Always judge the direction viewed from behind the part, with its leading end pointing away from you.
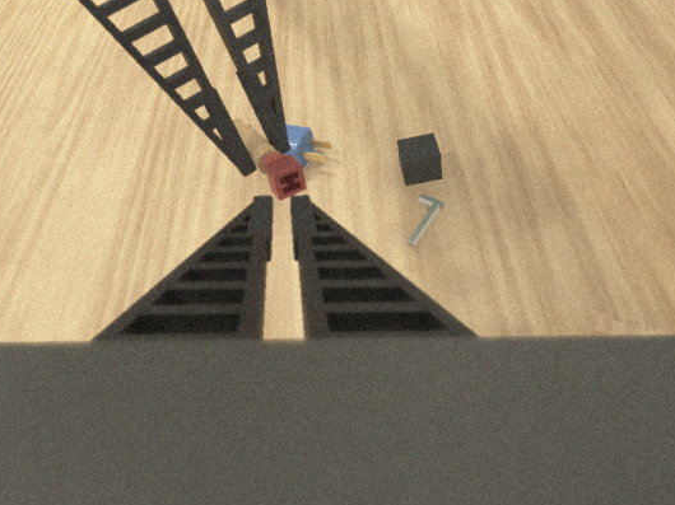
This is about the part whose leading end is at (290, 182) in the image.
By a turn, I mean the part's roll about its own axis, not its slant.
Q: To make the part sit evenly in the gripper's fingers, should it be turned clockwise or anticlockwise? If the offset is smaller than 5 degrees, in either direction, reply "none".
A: clockwise
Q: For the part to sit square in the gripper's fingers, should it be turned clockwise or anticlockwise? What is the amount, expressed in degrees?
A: clockwise, 9 degrees
